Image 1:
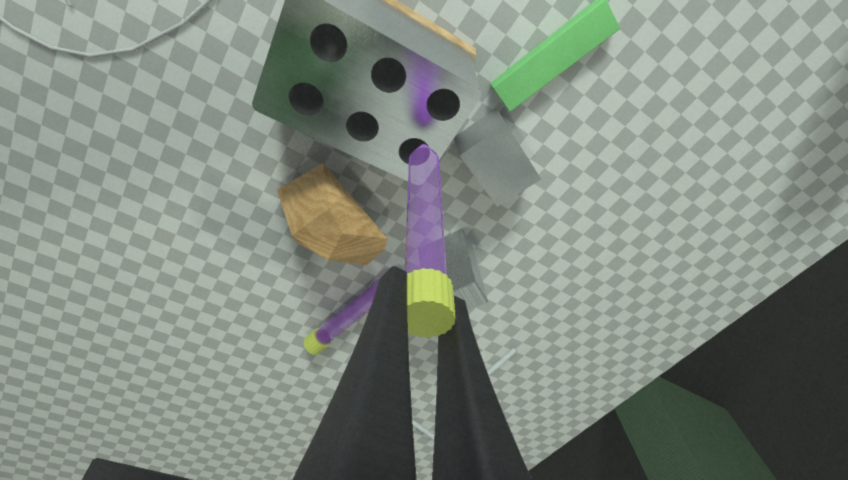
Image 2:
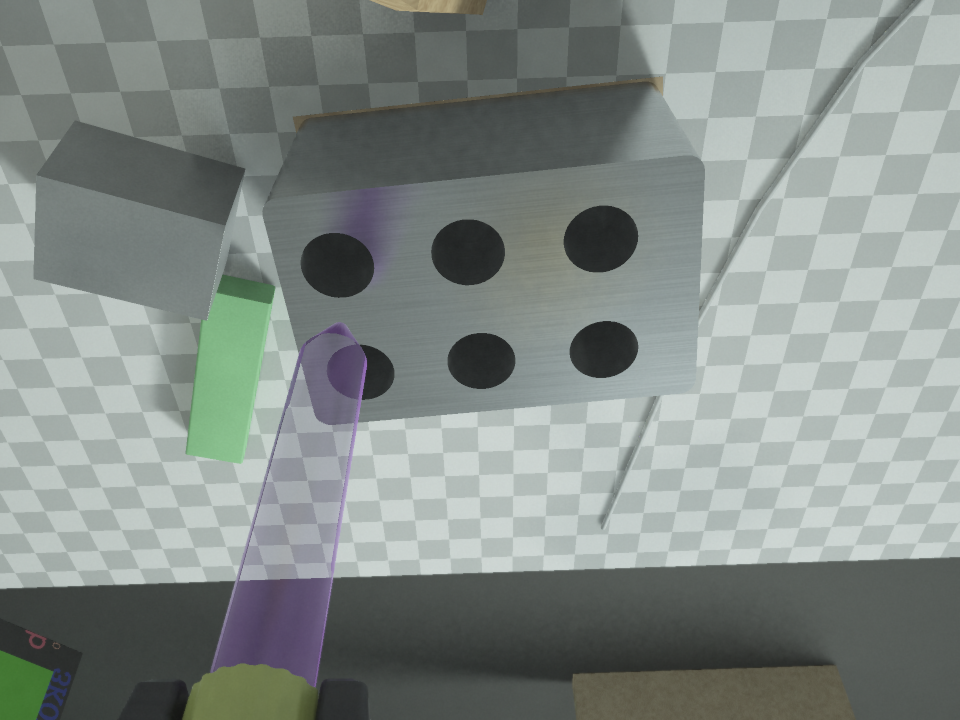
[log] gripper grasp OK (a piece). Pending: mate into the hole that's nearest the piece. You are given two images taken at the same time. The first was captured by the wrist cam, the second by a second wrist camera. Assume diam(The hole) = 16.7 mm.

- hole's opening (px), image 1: (414, 152)
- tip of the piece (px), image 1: (423, 147)
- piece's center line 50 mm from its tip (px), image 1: (424, 208)
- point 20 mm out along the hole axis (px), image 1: (413, 172)
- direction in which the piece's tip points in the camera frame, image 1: [-0.01, -0.65, 0.76]
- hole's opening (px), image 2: (337, 266)
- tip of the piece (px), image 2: (339, 328)
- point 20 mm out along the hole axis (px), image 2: (326, 311)
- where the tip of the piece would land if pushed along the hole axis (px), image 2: (345, 304)
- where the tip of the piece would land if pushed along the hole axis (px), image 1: (423, 137)
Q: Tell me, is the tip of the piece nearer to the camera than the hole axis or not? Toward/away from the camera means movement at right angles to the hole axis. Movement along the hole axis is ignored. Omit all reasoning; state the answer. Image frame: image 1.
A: yes
